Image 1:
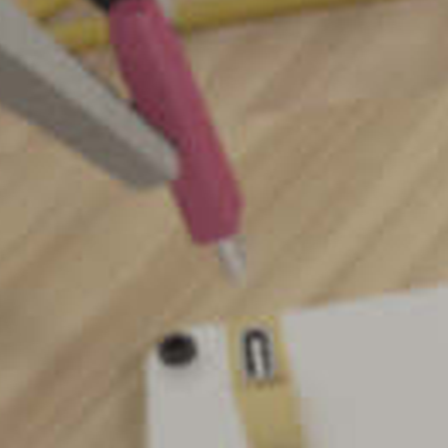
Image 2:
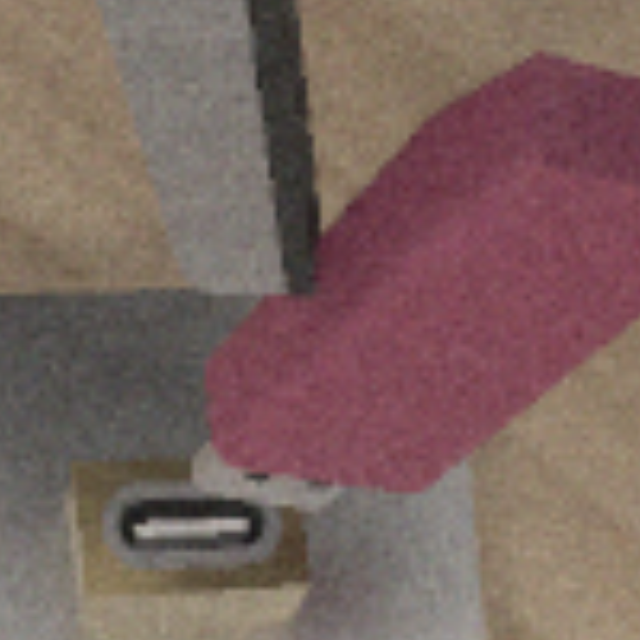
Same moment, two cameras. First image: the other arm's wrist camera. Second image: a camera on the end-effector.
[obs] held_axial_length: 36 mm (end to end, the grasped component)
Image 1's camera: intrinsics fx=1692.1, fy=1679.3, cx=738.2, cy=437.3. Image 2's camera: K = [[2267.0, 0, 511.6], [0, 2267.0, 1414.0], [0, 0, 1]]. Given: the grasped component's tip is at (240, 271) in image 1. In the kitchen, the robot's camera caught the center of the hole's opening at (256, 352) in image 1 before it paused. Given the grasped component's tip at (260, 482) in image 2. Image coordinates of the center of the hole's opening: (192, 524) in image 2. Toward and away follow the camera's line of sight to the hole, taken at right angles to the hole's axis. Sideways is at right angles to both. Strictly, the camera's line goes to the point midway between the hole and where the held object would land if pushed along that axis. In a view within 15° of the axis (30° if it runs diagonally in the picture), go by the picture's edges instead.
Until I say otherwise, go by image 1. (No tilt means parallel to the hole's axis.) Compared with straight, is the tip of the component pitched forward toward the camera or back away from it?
The tip is pitched forward toward the camera.
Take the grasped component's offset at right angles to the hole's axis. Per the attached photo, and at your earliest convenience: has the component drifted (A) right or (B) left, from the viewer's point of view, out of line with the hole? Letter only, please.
A
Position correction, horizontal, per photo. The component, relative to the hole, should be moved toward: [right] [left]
Left
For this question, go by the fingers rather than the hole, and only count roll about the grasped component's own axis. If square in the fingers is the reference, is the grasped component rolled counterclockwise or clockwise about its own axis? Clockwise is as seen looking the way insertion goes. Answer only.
Counterclockwise
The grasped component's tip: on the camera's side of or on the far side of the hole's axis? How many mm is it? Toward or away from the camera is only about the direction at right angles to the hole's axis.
Far side, 2.7 mm
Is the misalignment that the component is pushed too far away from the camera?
Yes
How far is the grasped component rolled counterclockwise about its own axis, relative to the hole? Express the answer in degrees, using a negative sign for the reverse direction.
-4
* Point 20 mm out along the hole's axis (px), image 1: (226, 246)
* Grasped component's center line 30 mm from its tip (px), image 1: (150, 57)
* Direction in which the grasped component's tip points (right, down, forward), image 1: [0.21, 0.82, 0.53]
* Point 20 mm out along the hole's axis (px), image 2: (218, 439)
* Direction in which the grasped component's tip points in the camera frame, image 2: [-0.51, 0.04, 0.86]
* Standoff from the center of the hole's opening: 12.9 mm
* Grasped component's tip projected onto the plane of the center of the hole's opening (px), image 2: (239, 532)
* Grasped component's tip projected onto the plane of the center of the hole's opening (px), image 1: (259, 337)
